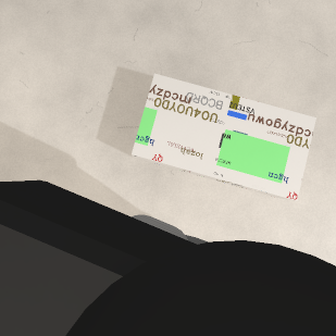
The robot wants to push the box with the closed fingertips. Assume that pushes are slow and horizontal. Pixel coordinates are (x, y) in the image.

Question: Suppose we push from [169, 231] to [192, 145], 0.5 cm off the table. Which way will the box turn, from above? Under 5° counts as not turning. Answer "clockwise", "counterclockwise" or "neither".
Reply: clockwise
